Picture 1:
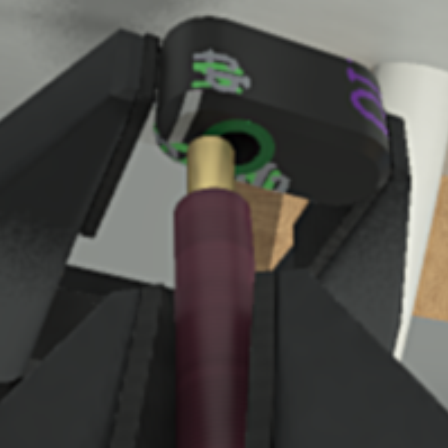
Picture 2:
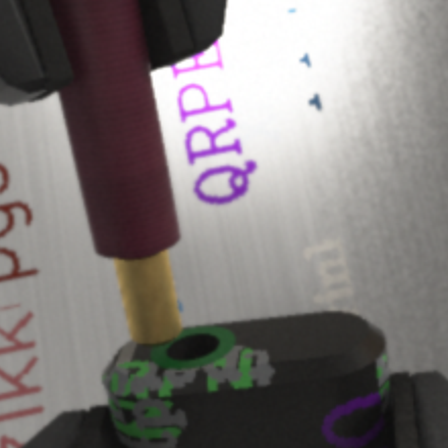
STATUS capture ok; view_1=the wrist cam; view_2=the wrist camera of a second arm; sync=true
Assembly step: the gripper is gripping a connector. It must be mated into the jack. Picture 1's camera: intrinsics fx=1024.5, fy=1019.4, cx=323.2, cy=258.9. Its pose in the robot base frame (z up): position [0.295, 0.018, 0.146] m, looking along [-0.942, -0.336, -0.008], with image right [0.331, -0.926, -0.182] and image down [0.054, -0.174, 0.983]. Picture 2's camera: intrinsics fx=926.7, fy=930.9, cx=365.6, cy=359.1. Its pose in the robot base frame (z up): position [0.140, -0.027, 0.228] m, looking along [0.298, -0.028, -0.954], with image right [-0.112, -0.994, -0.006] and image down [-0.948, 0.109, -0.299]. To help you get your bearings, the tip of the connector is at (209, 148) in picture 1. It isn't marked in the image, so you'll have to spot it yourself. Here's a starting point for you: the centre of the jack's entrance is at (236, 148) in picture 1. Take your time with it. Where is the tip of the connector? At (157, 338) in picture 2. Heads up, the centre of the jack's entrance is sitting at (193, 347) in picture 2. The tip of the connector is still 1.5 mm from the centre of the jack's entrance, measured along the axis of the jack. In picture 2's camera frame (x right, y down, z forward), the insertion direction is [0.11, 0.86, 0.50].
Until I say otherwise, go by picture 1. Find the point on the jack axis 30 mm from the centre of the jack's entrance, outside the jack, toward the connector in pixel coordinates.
(238, 346)
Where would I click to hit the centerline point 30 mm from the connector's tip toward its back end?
(218, 350)
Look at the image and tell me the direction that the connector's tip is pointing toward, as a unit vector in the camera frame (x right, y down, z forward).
[-0.10, -0.75, 0.65]
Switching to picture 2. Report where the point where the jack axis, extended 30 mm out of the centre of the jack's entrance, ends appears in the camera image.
(125, 62)
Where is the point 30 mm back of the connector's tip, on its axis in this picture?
(97, 46)
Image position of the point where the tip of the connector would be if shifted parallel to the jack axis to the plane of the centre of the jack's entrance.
(160, 350)
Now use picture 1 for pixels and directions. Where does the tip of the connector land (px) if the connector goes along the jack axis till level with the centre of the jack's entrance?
(209, 140)
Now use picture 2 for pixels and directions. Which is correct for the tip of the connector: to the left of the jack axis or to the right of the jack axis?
Left
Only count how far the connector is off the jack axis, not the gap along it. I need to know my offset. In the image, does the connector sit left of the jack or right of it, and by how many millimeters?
Left of it, 3.4 mm
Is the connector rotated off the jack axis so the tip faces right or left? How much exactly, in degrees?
Left, 2°
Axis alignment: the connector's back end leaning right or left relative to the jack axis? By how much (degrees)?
Right, 2°
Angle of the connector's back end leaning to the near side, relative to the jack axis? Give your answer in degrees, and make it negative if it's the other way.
-1
